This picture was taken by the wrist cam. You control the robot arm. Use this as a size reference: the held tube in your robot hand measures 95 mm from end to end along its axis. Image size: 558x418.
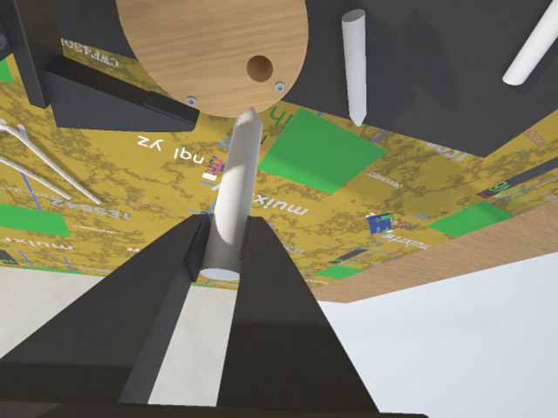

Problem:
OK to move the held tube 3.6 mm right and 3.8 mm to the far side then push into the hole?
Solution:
No. That move goes the wrong way. Tilt the held tube's back end 5° right, pivoting on its tip. Shift the held tube 3.6 mm right and 3.8 mm to the near side. Then push it straight in.
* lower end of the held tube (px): (251, 109)
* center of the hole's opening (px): (259, 69)
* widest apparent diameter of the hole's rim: 28 px
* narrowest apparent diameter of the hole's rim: 26 px
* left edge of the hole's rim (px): (246, 67)
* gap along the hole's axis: 35.6 mm
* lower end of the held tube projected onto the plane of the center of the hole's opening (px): (253, 74)
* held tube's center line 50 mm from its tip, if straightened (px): (247, 179)
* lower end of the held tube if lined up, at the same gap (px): (258, 104)
